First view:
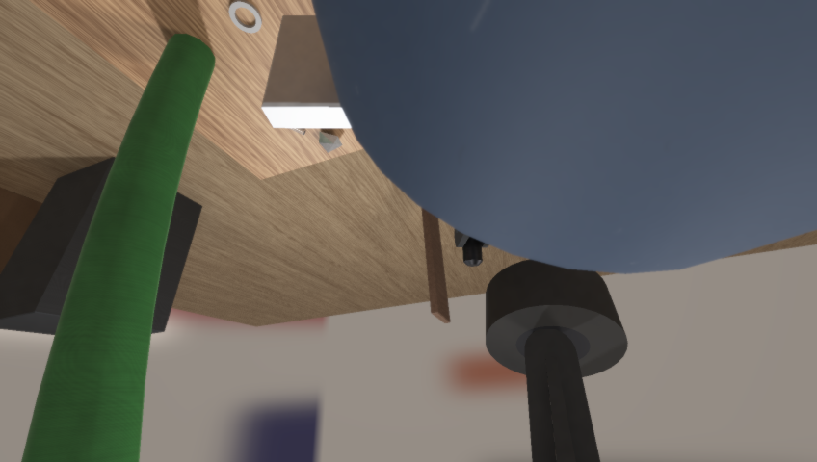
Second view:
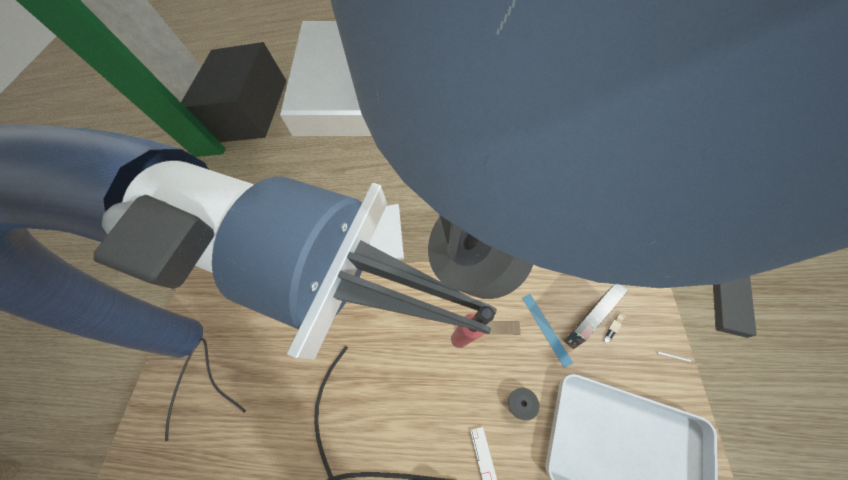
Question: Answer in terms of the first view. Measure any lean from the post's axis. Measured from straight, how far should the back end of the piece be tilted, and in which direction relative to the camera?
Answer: 34.6°, away from the camera
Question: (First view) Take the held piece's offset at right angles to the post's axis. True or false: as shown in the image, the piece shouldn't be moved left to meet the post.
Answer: False
